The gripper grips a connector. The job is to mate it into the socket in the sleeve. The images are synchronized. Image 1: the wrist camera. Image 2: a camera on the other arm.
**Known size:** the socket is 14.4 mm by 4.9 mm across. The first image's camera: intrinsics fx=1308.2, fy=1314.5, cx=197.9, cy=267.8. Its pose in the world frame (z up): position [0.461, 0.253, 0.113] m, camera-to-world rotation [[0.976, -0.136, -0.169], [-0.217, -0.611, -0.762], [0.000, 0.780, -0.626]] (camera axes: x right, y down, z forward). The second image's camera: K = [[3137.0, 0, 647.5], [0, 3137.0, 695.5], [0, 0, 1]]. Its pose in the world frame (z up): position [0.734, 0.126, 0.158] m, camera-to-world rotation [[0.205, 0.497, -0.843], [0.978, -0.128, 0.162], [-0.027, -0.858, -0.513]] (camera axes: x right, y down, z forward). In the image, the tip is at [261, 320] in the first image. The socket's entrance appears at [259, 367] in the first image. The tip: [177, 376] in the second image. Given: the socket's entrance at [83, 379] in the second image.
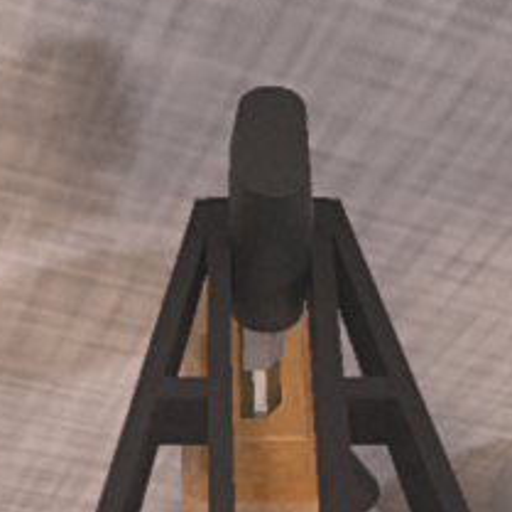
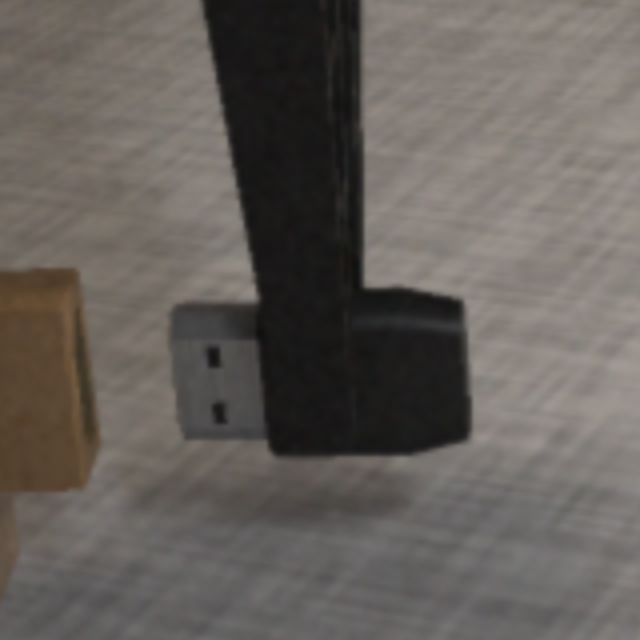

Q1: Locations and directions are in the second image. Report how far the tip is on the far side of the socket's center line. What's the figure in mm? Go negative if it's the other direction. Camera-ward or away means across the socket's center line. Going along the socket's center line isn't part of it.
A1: 0
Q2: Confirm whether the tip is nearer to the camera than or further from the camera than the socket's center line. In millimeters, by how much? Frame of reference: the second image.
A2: 0 mm
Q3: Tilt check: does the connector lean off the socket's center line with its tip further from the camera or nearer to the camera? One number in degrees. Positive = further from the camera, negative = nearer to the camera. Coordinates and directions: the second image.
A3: 0
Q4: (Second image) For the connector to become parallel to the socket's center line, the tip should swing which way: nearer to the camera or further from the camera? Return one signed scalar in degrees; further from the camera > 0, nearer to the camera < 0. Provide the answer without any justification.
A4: 0
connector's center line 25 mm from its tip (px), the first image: [271, 168]
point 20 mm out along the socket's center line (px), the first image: [265, 261]
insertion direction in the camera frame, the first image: [0.00, 0.63, 0.78]
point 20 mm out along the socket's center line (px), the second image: [281, 375]
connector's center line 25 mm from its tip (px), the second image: [425, 371]
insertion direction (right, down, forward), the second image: [-1.00, 0.02, 0.02]
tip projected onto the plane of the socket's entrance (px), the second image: [83, 378]
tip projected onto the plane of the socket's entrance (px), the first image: [259, 367]
